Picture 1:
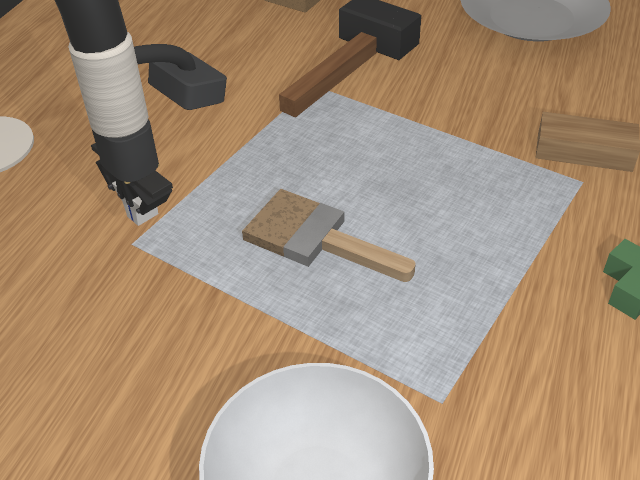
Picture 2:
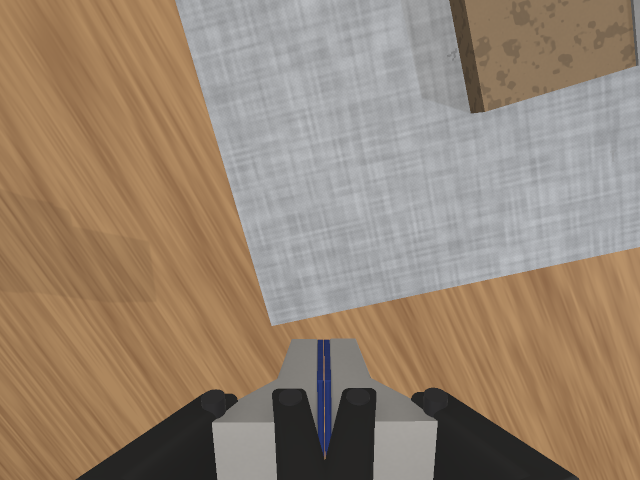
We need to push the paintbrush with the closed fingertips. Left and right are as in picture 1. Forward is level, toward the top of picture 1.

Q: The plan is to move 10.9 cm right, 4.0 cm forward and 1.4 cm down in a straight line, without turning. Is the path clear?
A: Yes.
